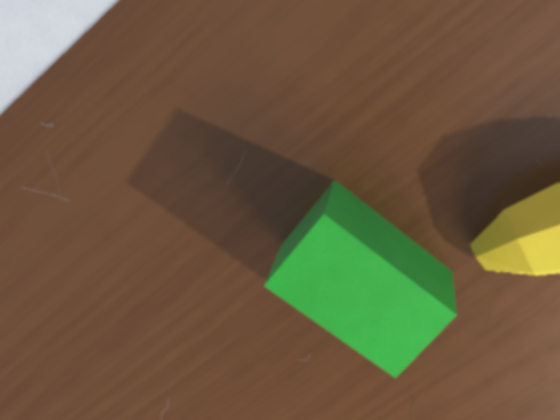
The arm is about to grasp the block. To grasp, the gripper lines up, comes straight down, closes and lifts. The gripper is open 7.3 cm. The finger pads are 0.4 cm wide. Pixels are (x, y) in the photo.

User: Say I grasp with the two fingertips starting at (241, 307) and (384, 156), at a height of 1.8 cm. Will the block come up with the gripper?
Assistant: Yes.
